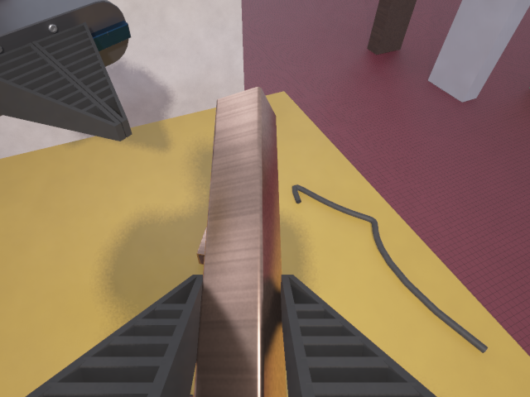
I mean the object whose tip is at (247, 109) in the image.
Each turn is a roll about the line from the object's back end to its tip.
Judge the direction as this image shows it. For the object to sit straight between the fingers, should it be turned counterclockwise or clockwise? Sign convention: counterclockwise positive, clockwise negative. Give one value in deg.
-22.4
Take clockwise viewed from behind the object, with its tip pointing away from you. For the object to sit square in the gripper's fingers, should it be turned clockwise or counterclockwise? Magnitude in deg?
clockwise, 22.4 deg
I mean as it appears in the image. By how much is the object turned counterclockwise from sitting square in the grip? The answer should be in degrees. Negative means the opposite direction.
22.4
